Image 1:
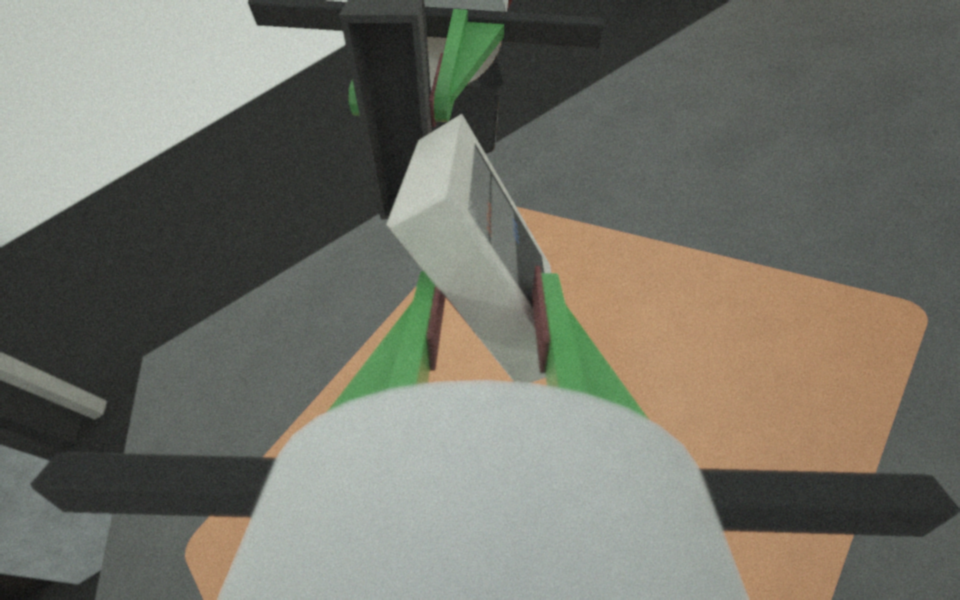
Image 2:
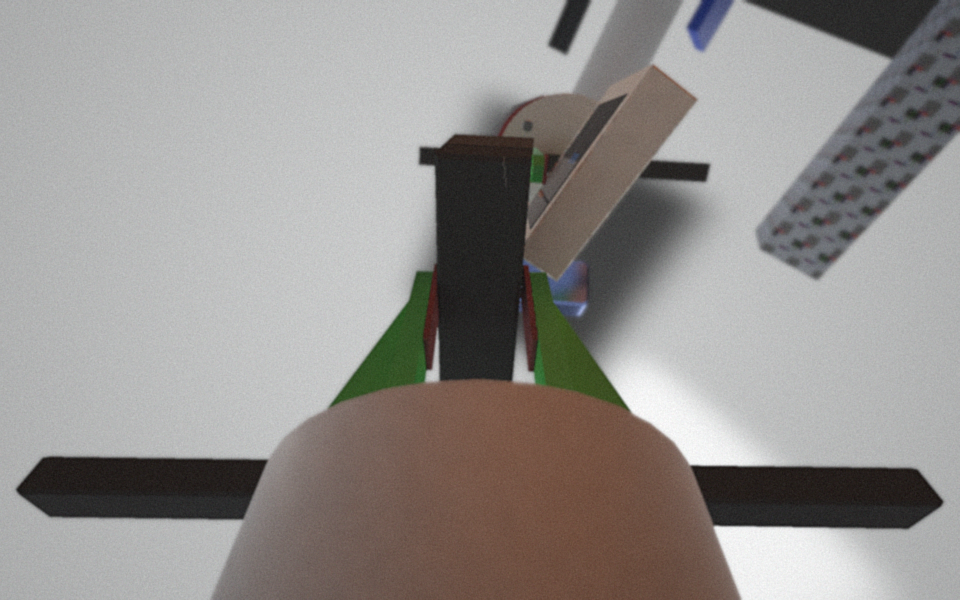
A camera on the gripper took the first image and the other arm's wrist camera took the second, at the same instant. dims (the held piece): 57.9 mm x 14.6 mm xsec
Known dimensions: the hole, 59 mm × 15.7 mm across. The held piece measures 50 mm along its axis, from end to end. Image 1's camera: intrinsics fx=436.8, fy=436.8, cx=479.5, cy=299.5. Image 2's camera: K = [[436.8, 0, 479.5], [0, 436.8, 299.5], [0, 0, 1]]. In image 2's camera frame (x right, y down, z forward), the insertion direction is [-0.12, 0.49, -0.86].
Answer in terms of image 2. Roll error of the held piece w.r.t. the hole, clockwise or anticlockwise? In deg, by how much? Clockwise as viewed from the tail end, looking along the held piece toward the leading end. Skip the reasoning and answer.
31° anticlockwise
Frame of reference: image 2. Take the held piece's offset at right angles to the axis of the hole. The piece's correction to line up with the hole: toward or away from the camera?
Away
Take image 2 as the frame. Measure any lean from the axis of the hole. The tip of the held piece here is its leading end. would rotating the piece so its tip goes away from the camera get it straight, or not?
yes
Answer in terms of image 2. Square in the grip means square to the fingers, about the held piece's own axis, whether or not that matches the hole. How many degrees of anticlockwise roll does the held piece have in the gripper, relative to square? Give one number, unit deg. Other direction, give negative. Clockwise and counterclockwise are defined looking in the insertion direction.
+30
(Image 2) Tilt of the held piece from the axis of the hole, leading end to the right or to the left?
Right
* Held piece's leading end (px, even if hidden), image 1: (490,207)
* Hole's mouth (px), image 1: (396,135)
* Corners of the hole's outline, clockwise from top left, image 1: (347,22), (411,23), (430,215), (384,215)
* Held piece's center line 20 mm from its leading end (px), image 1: (490,240)
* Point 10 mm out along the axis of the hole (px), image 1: (392,153)
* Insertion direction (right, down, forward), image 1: [-0.03, -0.75, 0.66]
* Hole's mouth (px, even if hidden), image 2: (488,255)
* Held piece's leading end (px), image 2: (601,182)
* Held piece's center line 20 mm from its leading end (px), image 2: (588,176)
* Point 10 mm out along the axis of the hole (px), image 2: (492,241)
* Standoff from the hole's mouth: 0.009 m
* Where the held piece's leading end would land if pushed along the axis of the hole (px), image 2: (605,192)
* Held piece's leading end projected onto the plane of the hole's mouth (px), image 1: (489,189)
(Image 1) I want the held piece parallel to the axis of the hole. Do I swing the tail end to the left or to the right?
Right
